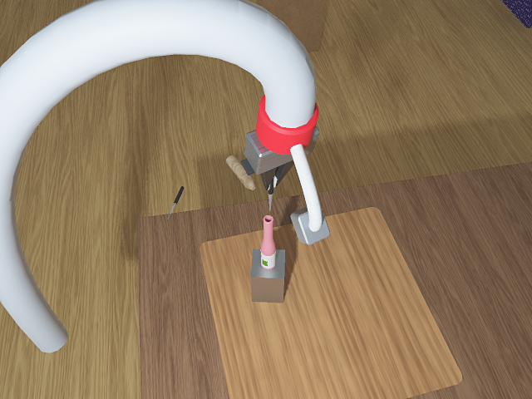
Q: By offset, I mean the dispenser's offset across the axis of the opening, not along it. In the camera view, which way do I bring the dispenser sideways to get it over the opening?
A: To the left

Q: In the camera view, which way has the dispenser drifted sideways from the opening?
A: To the right
